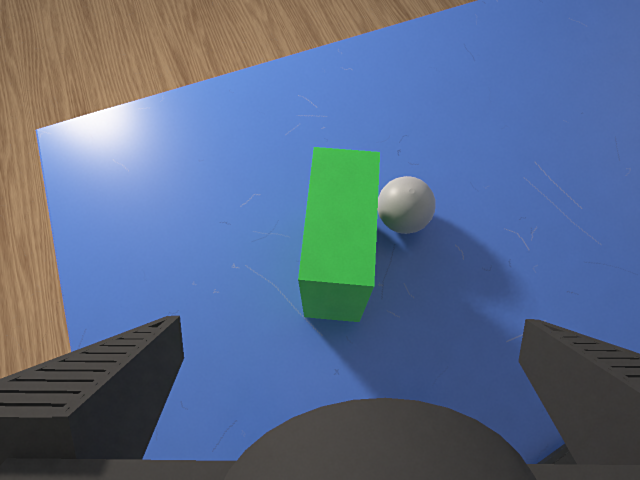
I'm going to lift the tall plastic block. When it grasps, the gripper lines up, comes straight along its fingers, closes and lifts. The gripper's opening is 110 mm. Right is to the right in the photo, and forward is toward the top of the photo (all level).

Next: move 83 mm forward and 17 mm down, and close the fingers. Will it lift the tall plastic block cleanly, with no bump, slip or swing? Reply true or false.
false

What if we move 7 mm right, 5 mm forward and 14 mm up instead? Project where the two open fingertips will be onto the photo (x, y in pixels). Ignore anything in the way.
(192, 312) and (562, 316)

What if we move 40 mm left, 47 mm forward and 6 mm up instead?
(80, 200) and (391, 203)

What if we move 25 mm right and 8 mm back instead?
(259, 362) and (607, 365)

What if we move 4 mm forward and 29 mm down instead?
(206, 339) and (486, 342)

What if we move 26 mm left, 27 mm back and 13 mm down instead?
(104, 426) and (439, 429)

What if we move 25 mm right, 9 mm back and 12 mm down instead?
(263, 369) and (586, 373)

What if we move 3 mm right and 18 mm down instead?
(204, 346) and (506, 349)
